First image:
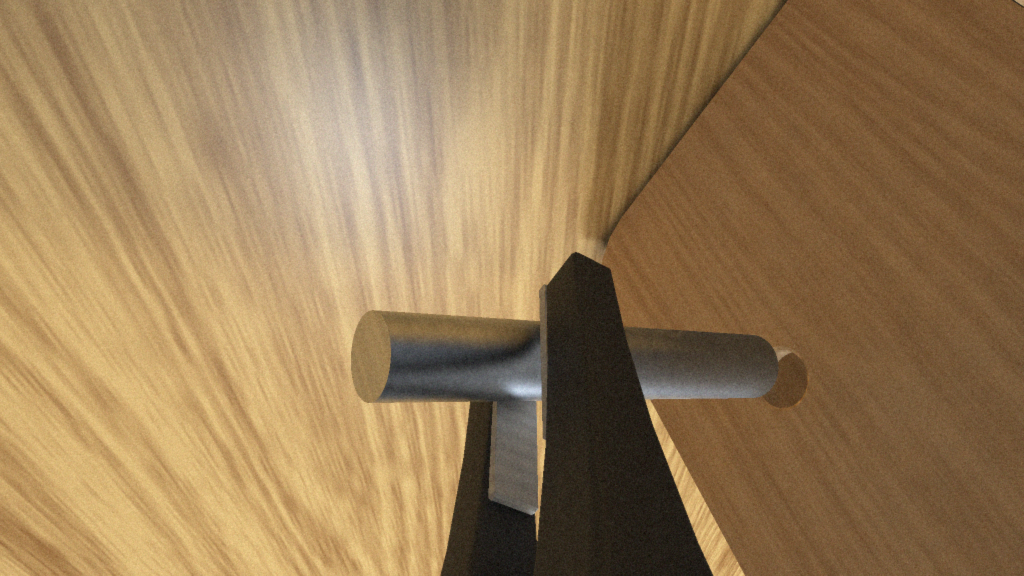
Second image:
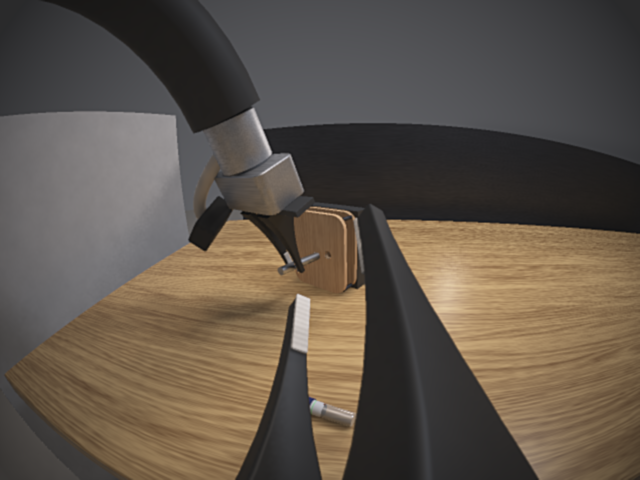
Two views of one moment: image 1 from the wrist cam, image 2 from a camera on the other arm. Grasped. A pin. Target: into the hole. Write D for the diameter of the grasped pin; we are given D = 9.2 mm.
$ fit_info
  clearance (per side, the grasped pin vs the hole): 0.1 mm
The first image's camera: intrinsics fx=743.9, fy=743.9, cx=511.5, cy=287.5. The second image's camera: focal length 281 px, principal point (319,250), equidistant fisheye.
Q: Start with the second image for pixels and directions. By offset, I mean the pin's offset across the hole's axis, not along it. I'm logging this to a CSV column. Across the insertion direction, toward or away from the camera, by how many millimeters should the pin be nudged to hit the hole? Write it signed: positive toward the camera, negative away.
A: 2.8

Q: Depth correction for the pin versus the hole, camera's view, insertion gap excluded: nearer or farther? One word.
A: nearer

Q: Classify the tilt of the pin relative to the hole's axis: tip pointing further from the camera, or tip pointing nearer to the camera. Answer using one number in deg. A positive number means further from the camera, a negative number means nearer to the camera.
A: 3

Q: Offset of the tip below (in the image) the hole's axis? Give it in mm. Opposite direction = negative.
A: -4.6

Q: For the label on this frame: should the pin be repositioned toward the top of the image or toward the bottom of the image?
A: Bottom
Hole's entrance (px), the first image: (779,378)
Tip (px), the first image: (751,366)
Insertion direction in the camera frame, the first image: [0.81, 0.13, 0.57]
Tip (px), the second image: (316,256)
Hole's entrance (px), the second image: (327,255)
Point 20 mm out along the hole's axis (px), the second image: (317,260)
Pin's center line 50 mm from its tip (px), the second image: (287,268)
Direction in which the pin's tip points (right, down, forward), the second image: [0.62, -0.25, 0.74]
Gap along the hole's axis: 14.5 mm
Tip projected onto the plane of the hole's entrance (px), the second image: (324,252)
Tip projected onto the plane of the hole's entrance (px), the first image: (809,372)
